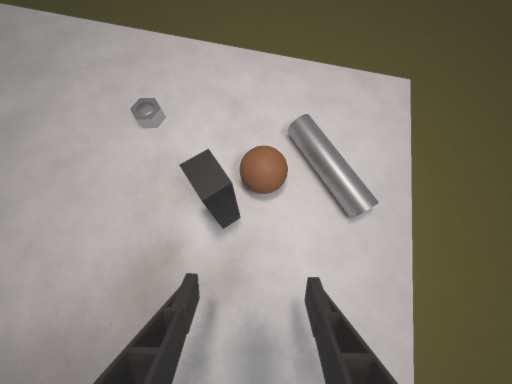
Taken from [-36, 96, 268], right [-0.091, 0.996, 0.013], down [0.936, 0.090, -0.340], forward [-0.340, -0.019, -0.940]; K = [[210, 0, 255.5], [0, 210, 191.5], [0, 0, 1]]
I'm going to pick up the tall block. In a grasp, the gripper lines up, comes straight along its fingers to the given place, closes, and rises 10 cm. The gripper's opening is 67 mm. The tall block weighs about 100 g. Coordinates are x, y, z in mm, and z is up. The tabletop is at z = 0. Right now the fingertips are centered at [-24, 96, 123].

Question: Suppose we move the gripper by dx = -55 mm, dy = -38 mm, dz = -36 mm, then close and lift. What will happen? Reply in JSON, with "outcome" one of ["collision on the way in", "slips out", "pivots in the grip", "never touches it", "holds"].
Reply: {"outcome": "slips out"}

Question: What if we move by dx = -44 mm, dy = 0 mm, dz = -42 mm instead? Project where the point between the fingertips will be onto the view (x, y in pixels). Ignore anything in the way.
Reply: [257, 229]

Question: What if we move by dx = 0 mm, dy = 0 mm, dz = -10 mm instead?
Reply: [252, 286]

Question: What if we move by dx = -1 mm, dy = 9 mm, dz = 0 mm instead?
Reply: [266, 286]

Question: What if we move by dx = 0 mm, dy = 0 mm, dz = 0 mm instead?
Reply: [252, 288]

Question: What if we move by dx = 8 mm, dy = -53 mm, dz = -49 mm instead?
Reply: [189, 286]

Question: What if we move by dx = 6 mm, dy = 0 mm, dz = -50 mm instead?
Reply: [251, 289]

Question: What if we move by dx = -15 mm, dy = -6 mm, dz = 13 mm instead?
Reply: [244, 260]
